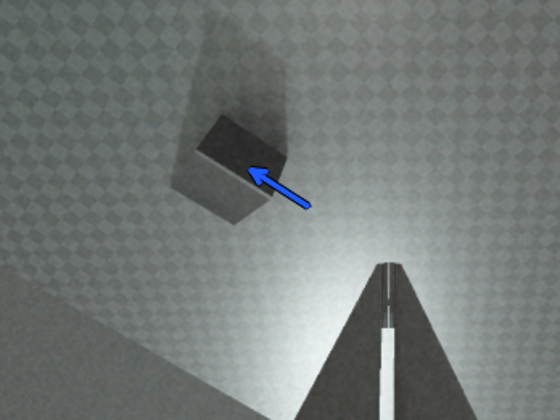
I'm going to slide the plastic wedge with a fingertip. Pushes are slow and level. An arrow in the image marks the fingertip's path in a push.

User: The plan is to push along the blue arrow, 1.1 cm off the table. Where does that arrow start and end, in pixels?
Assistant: From [307, 205] to [251, 170]

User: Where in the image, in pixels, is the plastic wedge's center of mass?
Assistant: [229, 174]

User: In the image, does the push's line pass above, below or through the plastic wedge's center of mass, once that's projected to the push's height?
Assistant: Above it

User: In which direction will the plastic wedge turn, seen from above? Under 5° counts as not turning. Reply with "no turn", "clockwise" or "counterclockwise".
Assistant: counterclockwise
